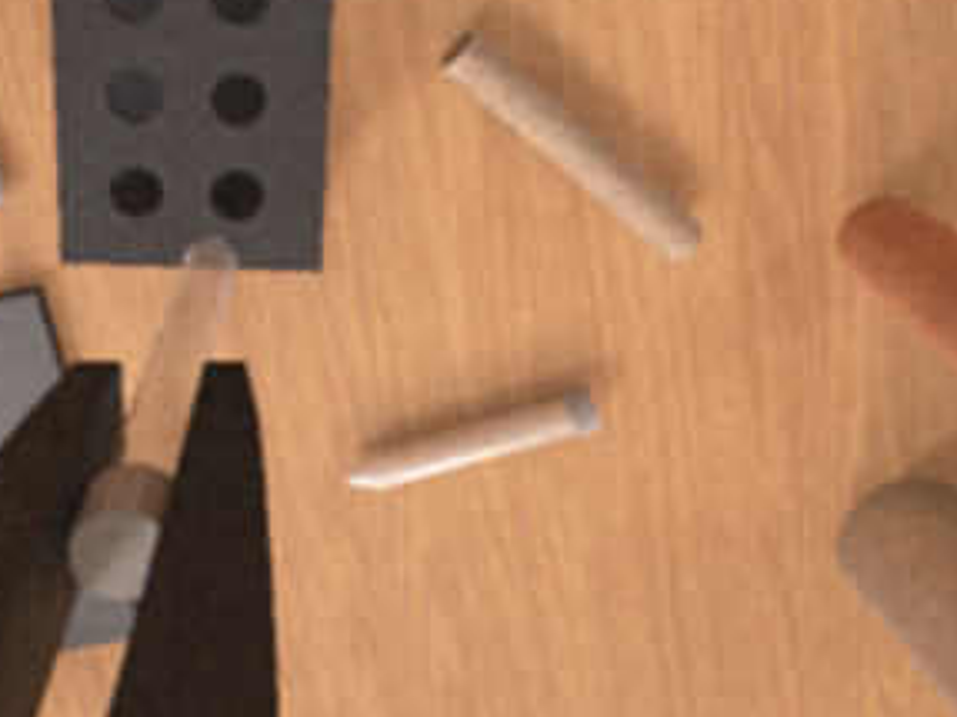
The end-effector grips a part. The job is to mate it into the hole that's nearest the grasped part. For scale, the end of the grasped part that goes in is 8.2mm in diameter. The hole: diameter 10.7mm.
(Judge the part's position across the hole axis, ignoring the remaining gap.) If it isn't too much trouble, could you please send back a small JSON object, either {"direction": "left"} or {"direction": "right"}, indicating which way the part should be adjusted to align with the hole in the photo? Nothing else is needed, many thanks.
{"direction": "right"}

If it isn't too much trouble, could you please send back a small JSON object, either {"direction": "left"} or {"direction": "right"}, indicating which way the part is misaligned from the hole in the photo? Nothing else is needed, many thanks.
{"direction": "left"}
